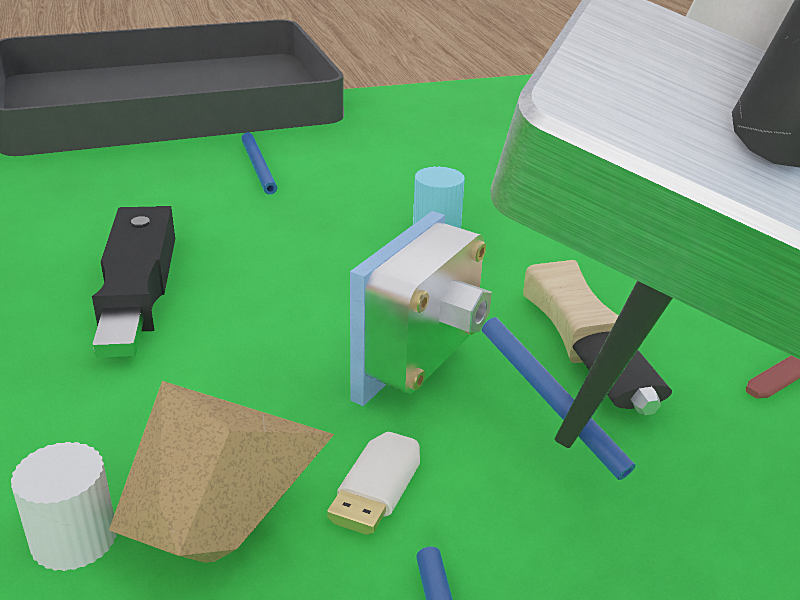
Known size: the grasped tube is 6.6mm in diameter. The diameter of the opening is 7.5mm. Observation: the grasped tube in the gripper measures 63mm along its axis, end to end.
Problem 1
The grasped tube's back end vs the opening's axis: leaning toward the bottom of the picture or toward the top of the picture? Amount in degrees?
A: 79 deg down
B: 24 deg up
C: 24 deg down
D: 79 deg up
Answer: C
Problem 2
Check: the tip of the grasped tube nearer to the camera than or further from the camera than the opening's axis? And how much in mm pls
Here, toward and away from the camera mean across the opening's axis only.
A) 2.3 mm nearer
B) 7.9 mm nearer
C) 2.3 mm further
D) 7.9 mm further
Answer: C
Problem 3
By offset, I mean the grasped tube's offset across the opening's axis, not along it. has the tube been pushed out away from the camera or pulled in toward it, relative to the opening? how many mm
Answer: pushed out away from the camera, 2.3 mm
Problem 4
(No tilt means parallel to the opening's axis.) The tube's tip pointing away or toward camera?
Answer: away
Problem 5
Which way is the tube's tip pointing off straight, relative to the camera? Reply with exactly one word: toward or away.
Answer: away
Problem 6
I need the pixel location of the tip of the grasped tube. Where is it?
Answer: (489, 325)
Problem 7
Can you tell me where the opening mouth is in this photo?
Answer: (481, 312)
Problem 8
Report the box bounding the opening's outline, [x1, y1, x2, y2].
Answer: [475, 301, 486, 323]
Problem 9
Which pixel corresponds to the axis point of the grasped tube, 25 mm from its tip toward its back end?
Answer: (539, 378)
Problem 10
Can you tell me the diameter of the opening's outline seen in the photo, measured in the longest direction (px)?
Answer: 23 px
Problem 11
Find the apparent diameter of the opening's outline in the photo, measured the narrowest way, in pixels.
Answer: 8 px
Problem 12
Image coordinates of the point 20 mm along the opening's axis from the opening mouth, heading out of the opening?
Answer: (538, 332)
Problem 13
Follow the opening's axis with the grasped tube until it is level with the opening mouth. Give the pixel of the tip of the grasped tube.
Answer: (480, 321)
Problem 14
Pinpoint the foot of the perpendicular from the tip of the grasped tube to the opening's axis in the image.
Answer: (490, 315)
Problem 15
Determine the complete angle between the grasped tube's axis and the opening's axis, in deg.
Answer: 26 deg
